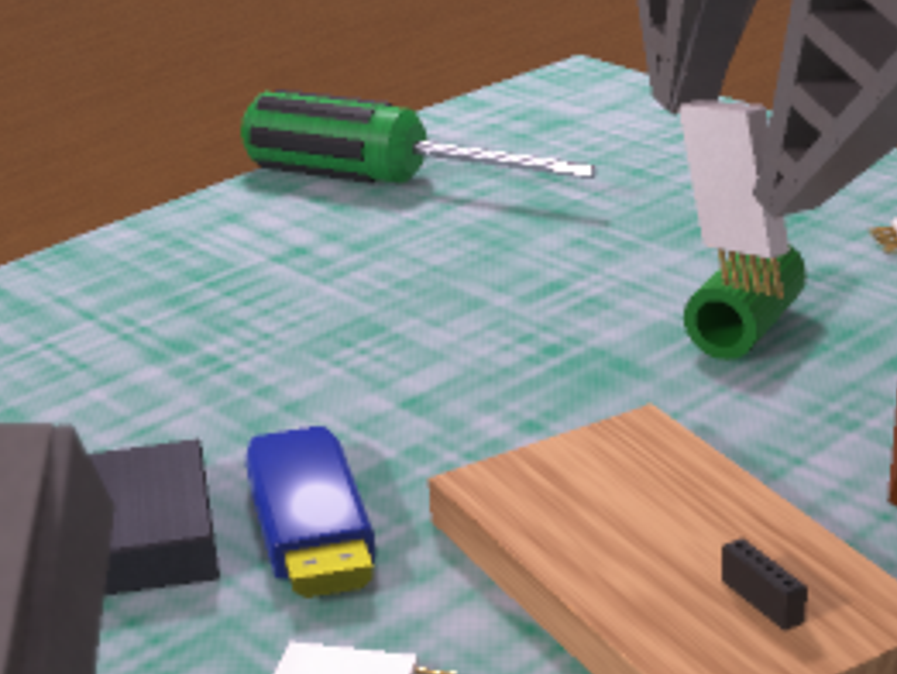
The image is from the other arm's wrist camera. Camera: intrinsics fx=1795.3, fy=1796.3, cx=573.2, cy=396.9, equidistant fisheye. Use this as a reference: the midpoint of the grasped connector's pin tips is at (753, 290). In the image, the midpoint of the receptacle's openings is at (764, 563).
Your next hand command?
Tilt the grasped connector's tail end 11.1 degrees to the right and 8.5 degrees toward the viewer, pivoting on its leading end. Shift the grasped connector 3.5 mm to the right and 2.9 mm toward the viewer. Then slide it straight in.
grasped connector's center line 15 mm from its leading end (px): (736, 193)
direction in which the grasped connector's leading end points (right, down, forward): [0.19, 0.93, 0.33]
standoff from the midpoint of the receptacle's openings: 46.5 mm
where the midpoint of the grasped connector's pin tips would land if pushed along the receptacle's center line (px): (743, 552)
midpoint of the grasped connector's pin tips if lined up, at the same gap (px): (776, 300)
